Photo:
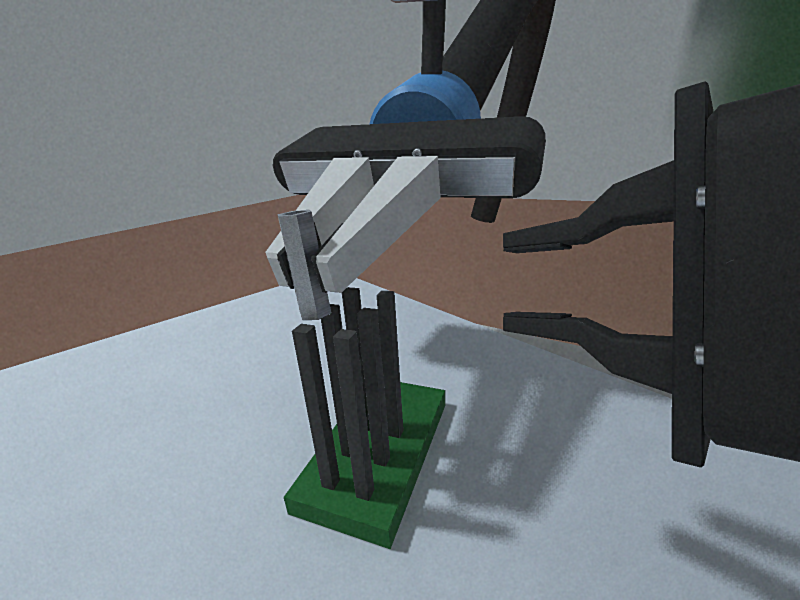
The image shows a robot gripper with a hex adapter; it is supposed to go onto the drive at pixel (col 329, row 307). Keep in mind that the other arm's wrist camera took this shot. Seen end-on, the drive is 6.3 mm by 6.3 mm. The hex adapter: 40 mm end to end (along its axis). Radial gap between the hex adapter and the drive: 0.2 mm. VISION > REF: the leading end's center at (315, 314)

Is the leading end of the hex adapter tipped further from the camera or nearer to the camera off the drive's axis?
nearer

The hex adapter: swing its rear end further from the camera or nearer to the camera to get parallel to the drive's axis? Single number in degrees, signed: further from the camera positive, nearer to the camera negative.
-2

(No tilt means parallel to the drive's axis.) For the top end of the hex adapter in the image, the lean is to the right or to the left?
left

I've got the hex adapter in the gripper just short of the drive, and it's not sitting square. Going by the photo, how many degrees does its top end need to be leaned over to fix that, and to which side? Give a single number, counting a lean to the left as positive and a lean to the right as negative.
-3°

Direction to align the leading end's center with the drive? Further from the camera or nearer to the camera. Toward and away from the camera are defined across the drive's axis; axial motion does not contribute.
further

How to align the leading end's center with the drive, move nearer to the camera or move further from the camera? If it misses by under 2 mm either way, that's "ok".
further

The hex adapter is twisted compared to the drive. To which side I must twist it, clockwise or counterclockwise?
Counterclockwise

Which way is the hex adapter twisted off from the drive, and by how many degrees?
Clockwise, 19°

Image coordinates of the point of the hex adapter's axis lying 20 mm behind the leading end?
(305, 265)

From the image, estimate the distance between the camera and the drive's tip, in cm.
15.6 cm

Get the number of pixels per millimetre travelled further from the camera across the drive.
1.0

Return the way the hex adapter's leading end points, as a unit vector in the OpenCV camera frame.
[0.11, 0.92, 0.37]

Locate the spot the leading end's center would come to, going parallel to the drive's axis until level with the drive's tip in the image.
(316, 315)
